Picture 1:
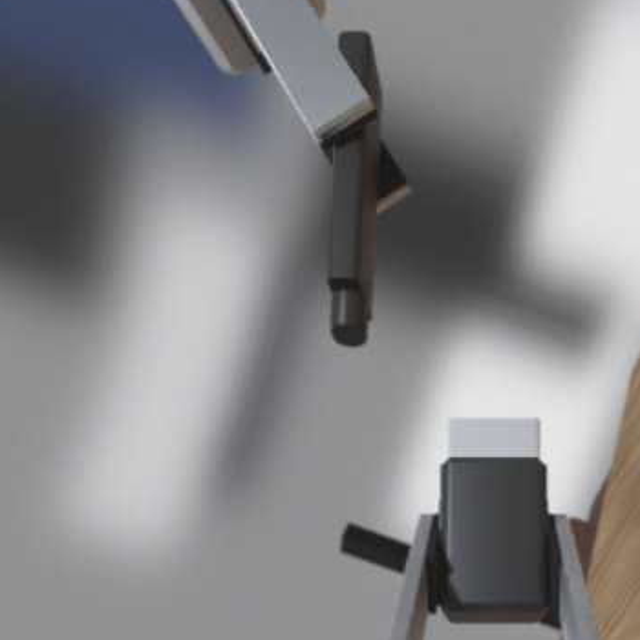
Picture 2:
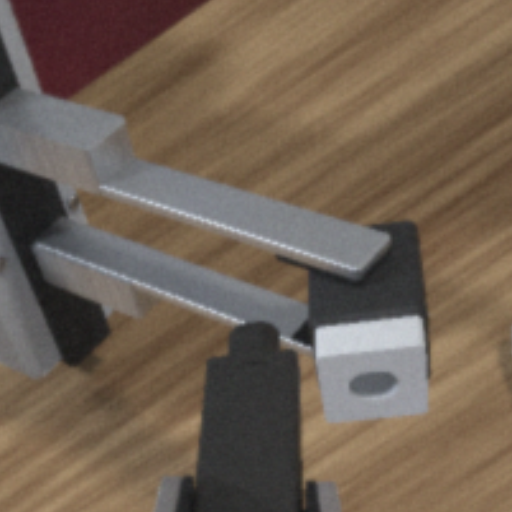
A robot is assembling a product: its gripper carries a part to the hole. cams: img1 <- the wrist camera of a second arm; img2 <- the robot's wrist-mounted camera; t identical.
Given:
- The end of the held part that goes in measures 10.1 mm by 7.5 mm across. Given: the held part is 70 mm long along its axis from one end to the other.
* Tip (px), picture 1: (348, 336)
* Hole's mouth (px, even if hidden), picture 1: (493, 436)
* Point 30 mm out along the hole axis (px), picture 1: (493, 323)
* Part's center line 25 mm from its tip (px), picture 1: (353, 234)
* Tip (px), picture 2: (254, 336)
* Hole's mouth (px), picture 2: (373, 386)
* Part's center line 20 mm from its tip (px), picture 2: (251, 410)
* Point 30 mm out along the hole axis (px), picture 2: (380, 488)
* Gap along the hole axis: 15 mm
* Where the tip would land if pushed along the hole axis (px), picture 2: (256, 286)
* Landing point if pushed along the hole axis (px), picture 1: (345, 400)
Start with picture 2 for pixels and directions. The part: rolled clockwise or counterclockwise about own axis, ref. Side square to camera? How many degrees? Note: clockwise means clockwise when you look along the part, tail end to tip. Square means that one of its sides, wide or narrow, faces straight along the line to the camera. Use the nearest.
Counterclockwise, 10.4 deg
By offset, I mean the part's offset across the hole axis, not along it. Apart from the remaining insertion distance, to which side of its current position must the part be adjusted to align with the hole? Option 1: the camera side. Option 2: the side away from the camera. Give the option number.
2
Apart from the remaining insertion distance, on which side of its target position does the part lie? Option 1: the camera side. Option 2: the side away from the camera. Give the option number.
1
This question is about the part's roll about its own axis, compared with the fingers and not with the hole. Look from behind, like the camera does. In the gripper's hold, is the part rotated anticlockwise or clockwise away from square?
It's rotated anticlockwise by 10.4 degrees.
